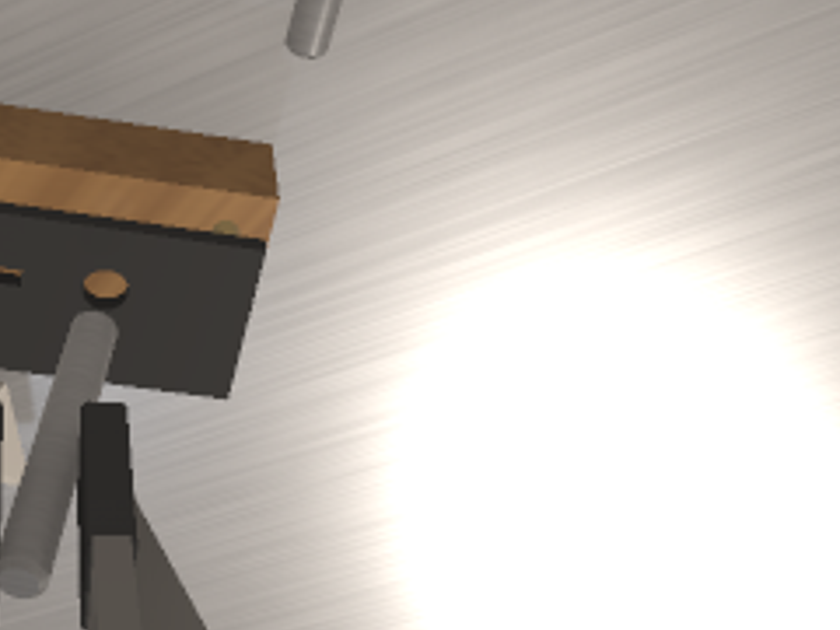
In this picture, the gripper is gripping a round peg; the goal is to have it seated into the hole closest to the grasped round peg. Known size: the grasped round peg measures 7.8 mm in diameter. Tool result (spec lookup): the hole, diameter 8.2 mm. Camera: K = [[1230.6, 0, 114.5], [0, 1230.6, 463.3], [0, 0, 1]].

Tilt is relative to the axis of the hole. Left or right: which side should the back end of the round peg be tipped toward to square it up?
Right

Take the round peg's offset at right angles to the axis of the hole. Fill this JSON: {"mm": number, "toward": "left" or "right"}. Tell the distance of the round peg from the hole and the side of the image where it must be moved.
{"mm": 1, "toward": "right"}

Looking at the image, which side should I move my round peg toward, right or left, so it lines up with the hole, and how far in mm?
Right, 1 mm

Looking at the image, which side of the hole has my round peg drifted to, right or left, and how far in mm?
Left, 1 mm
